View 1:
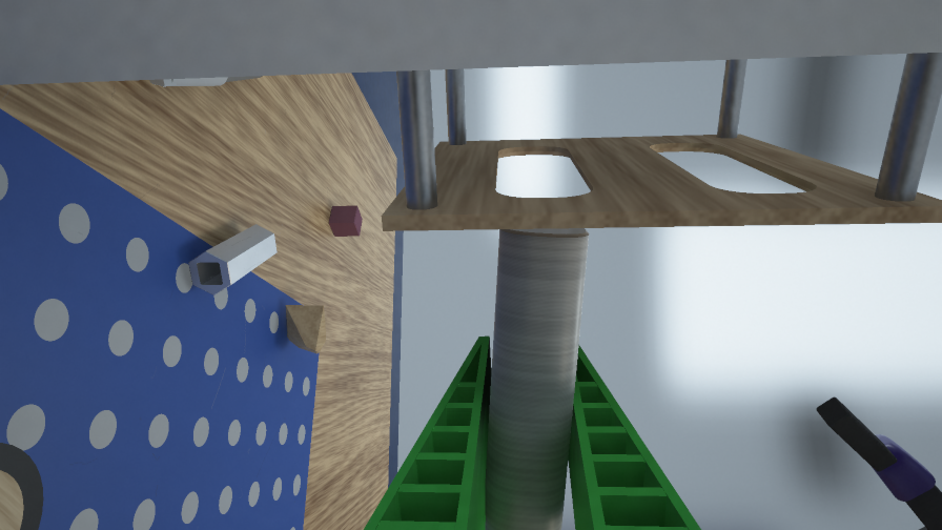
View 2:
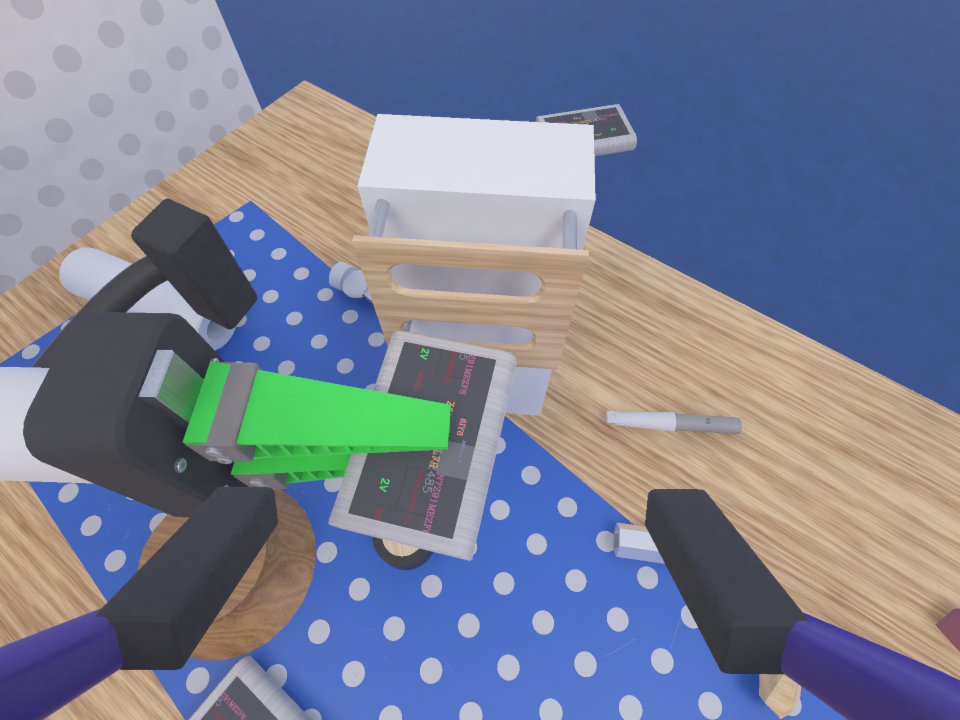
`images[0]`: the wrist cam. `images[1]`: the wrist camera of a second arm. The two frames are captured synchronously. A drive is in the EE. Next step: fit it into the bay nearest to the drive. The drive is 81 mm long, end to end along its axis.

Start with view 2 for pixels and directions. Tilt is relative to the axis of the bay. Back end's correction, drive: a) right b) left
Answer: a
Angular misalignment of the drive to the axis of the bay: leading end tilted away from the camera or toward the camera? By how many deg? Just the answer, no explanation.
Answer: 4.9° toward
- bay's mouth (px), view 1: (537,177)
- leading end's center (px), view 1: (539,213)
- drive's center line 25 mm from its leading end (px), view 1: (531,327)
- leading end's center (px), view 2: (454,347)
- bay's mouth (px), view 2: (467,335)
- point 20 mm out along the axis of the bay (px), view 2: (463,377)
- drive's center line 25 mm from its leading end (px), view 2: (439,401)
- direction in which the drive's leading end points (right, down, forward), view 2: [0.23, -0.89, 0.39]
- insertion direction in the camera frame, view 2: [0.09, -0.88, 0.47]
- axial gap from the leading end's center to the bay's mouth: 6.6 mm
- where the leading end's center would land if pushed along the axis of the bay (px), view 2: (456,334)
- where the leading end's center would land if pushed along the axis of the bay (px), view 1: (539,182)
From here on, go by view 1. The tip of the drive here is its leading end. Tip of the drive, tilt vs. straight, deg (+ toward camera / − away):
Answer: -8.6°
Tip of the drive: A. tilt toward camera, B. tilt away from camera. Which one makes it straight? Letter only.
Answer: A
